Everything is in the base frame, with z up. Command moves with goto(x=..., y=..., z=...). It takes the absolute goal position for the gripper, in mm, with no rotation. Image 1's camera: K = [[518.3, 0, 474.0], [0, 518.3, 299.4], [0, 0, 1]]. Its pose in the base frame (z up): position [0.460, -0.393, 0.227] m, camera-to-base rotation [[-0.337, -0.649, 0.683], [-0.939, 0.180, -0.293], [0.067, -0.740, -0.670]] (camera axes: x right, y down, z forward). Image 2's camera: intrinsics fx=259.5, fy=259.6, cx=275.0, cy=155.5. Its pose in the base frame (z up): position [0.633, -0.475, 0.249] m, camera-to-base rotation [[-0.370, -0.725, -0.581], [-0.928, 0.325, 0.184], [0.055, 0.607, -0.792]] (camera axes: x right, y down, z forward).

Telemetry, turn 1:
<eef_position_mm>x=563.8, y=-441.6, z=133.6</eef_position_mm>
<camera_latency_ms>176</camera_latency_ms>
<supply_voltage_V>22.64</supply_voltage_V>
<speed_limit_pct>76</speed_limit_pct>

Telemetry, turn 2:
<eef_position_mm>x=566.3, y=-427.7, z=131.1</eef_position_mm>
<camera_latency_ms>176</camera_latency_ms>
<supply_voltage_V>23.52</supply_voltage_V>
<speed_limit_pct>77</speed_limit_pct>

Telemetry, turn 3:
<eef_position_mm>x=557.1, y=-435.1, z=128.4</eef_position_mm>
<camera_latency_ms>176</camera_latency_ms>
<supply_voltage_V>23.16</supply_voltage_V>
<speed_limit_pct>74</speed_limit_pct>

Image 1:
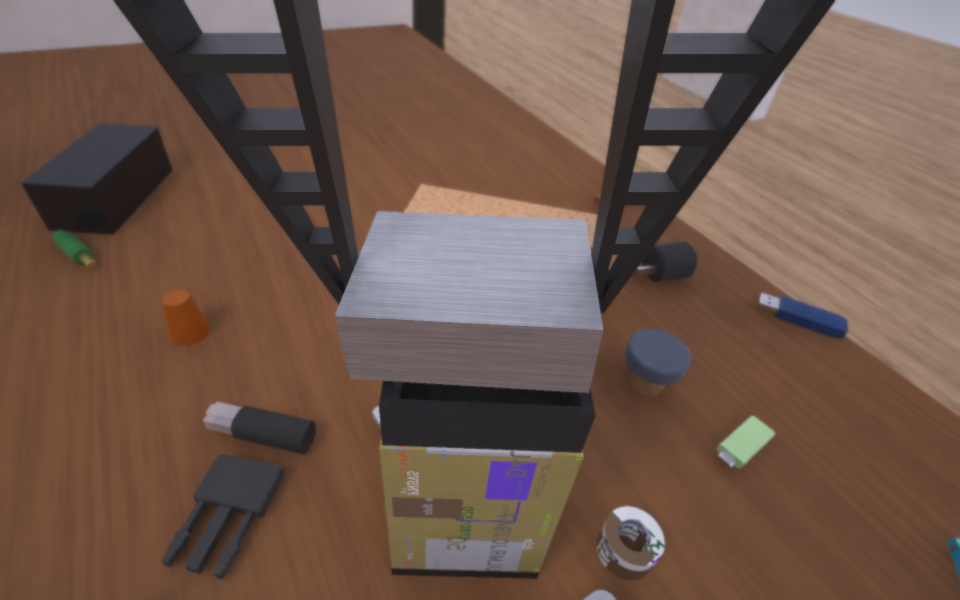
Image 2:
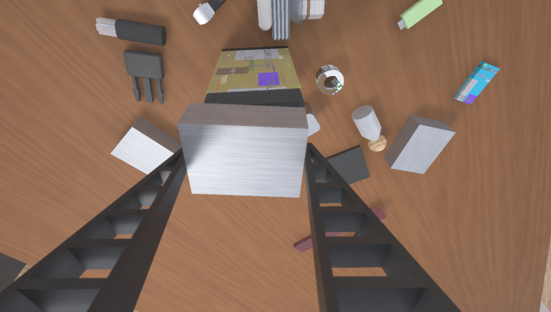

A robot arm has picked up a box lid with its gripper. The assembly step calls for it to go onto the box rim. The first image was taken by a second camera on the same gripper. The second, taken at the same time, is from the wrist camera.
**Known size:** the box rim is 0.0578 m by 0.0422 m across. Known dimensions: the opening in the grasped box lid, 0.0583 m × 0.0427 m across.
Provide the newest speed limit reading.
74%
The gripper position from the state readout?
x=557.1, y=-435.1, z=128.4
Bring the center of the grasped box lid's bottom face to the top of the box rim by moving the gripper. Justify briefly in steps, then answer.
Now at x=557.1, y=-435.1, z=128.4
Move by x=-3.6, y=-3.2, z=-8.5
x: 557.1 - 3.6 = 553.5
y: -435.1 - 3.2 = -438.3
z: 128.4 - 8.5 = 119.9
Answer: goto(x=553.5, y=-438.3, z=119.9)
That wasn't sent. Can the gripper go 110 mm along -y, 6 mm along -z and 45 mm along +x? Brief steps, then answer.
Now at x=557.1, y=-435.1, z=128.4
Move by x=45.0, y=-110.0, z=-6.0
x: 557.1 + 45.0 = 602.1
y: -435.1 - 110.0 = -545.1
z: 128.4 - 6.0 = 122.4
Answer: goto(x=602.1, y=-545.1, z=122.4)
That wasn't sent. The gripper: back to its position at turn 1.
goto(x=563.8, y=-441.6, z=133.6)
